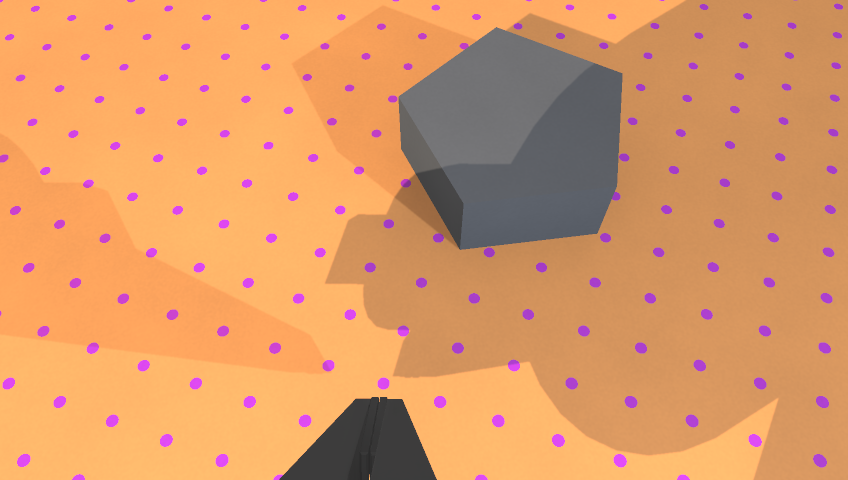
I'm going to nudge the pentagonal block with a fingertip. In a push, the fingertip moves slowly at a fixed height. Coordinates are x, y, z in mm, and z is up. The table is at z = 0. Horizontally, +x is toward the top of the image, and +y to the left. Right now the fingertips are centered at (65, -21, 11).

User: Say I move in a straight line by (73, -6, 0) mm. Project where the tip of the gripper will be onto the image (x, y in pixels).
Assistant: (412, 123)

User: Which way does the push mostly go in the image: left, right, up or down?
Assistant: up

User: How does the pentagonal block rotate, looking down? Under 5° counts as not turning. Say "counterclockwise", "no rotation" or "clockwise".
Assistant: clockwise
